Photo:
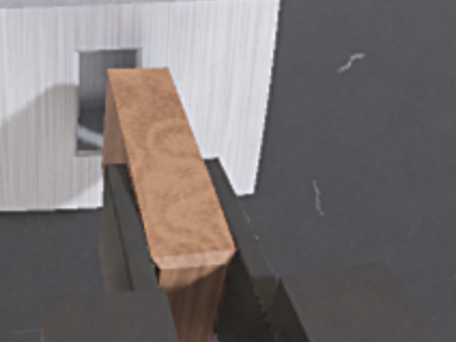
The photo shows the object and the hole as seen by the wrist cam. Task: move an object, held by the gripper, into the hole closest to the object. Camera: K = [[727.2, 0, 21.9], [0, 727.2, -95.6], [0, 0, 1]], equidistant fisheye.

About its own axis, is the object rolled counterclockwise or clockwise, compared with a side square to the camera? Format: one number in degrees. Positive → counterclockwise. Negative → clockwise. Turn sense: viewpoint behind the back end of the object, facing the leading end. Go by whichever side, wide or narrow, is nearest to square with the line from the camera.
-16

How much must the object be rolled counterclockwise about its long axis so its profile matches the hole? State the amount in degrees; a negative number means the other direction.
+1

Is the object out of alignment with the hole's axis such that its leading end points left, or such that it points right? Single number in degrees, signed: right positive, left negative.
+1

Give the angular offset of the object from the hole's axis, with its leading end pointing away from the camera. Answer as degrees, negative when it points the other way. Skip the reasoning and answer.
-3
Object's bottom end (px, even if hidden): (132, 115)
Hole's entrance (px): (107, 104)
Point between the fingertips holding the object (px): (157, 205)
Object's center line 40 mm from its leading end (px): (172, 266)
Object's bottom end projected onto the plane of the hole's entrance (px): (128, 98)
